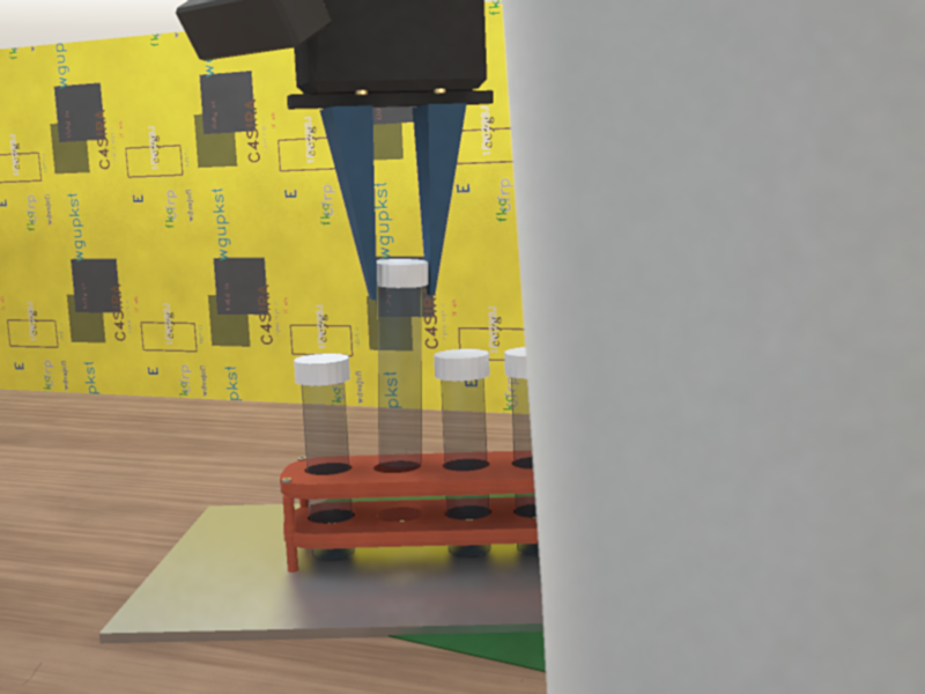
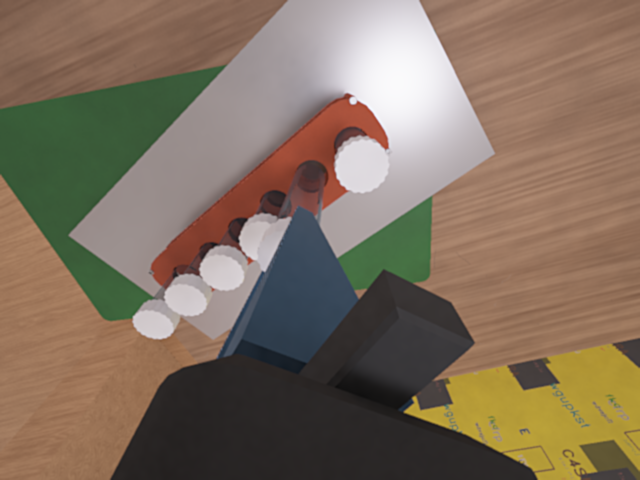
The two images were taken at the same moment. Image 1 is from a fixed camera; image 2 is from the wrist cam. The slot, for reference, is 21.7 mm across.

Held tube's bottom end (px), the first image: x=400, y=463
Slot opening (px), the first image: x=396, y=466
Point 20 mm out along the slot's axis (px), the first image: x=394, y=423
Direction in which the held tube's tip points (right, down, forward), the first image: [-0.01, 0.98, 0.18]
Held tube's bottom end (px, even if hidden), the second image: x=309, y=178
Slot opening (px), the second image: x=311, y=176
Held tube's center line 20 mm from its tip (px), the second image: x=307, y=189
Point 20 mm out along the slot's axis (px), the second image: x=310, y=186
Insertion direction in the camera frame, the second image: [0.00, -0.49, 0.87]
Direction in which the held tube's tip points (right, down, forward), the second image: [0.05, -0.50, 0.86]
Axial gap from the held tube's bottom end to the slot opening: 0.0015 m
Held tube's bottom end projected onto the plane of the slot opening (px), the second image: x=309, y=178
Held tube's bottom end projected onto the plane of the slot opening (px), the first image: x=400, y=466
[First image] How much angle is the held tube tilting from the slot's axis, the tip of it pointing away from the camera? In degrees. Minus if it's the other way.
1
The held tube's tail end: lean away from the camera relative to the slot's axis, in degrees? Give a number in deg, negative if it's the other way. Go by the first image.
-1
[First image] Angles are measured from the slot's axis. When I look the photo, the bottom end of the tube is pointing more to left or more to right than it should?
left
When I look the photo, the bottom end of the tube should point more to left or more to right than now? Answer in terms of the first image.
right
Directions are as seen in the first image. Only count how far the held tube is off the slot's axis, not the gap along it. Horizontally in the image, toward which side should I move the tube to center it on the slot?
The left.
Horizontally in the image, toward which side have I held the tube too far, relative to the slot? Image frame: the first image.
The right.
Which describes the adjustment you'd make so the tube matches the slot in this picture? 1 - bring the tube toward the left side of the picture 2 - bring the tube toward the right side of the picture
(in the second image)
2
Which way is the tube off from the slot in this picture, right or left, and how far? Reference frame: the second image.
Left, 1.2 mm
